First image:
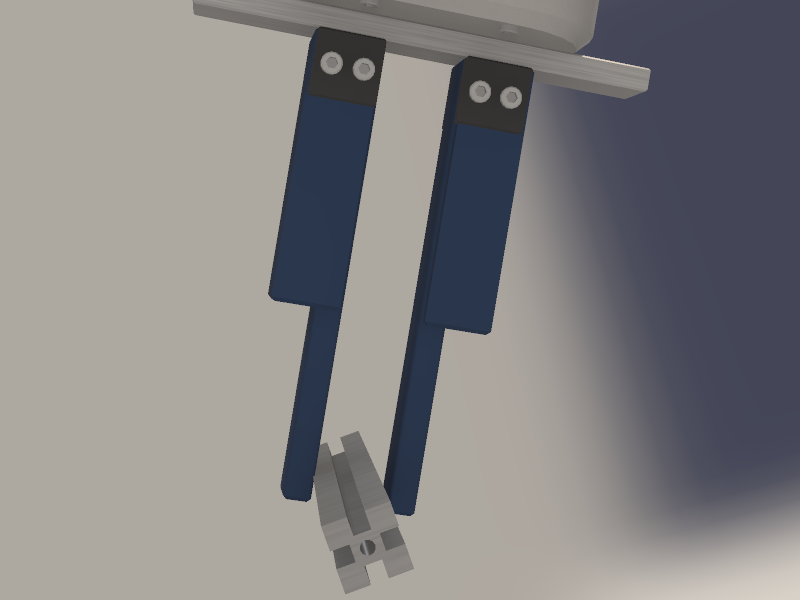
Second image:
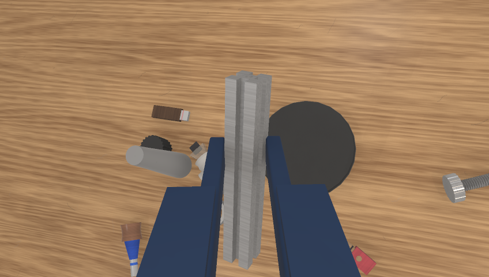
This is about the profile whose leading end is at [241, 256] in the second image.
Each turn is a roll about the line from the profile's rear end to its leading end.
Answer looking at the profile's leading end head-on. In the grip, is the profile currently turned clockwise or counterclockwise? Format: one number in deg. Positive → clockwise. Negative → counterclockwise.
-29
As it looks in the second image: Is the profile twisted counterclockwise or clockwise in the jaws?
Clockwise
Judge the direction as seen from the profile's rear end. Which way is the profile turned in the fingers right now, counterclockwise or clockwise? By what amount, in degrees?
Clockwise, 29°
